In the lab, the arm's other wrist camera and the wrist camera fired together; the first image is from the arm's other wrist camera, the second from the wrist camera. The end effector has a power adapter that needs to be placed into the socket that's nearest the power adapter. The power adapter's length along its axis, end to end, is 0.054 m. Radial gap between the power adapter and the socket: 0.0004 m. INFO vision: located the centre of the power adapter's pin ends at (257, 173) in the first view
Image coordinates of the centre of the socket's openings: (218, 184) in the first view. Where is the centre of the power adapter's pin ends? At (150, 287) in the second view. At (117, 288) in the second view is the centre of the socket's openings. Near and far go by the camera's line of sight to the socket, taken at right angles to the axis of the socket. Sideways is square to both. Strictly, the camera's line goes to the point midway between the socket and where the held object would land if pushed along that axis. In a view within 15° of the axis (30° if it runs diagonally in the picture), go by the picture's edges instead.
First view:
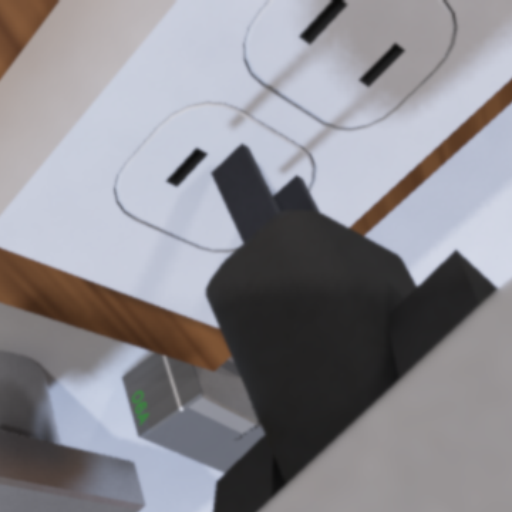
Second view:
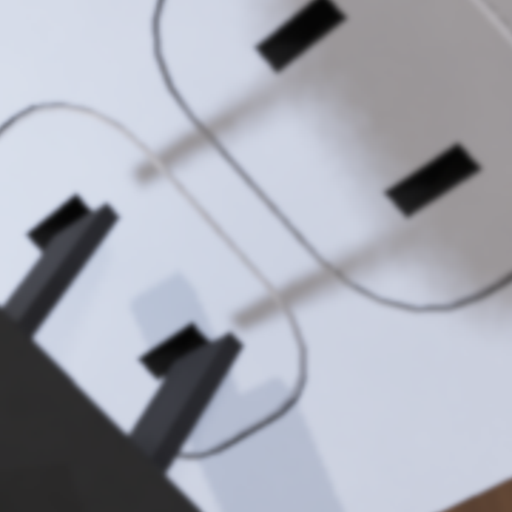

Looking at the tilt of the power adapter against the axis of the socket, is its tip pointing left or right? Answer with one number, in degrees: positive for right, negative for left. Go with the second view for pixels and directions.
-6
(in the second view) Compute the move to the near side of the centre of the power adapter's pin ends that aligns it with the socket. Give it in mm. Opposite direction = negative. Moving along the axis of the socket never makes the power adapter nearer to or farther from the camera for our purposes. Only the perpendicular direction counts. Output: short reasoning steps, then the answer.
The second view: tip at (150, 287), socket at (117, 288)
The first view: tip at (257, 173), socket at (218, 184)
Let g be the gap along the axis, d the offset away from the second view's camera, and s the offset to the right in the second view
s ≈ 1.7 mm
In the second view it looks -1.7 mm out along the axis: 0.72 g + 0.69 d - 0.01 s = -1.7
In the first view it looks 5.7 mm across the axis (right is positive): -0.76 d + 0.65 s = 5.7
Solving: g = 3.5 mm, d = -6.0 mm
Final answer: -6.0
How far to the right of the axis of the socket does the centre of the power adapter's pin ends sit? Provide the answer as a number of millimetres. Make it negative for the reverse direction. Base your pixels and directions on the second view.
1.7
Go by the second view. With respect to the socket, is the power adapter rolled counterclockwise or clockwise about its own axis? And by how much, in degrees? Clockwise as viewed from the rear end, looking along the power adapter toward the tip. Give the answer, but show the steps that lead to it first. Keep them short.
Across its tip, its midline runs from (82, 216) to (218, 357)
Matched to the socket, that would run from (79, 218) to (221, 355)
So it's rolled about 3° clockwise
Final answer: Clockwise, 3°
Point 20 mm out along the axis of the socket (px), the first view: (257, 283)
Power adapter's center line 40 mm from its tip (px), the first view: (368, 400)
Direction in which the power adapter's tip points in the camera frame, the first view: [-0.37, -0.83, 0.42]
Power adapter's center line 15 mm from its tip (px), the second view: (56, 425)
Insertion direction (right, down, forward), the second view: [0.54, -0.50, 0.68]
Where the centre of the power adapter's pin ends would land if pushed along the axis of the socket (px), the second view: (174, 261)
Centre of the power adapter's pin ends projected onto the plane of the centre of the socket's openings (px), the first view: (250, 157)
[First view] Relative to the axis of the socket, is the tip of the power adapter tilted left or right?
Left
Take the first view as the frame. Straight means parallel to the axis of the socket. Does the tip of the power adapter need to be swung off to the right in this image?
Yes.
